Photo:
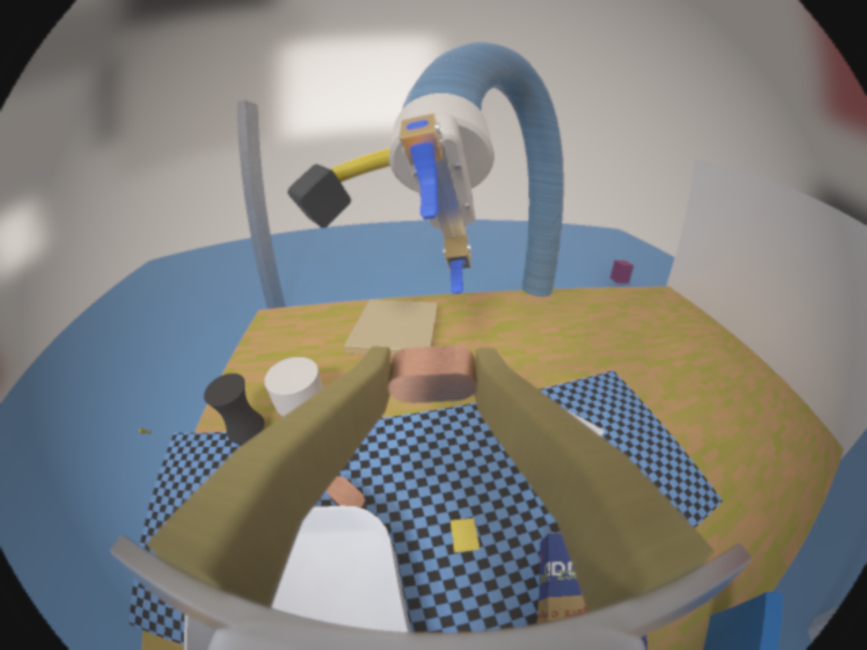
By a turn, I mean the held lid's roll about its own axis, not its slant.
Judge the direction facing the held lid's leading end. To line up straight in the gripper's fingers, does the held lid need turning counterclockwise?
yes
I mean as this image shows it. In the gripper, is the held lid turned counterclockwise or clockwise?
counterclockwise
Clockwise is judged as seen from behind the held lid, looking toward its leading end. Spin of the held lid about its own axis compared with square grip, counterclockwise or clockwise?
counterclockwise
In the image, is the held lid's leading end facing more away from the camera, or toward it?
away
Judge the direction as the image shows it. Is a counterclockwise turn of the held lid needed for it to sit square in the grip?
no
